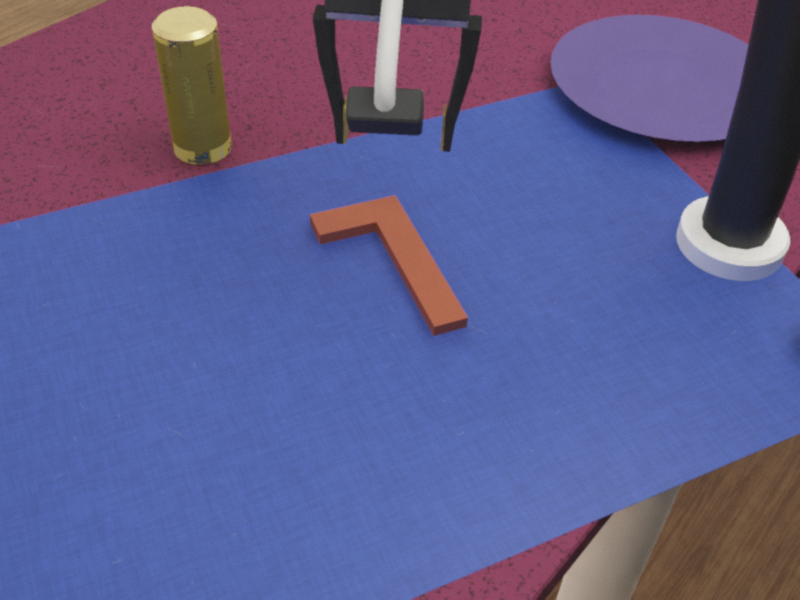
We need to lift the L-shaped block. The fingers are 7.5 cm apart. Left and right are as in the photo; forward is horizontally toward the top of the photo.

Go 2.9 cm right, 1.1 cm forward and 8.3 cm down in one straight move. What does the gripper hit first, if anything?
The L-shaped block
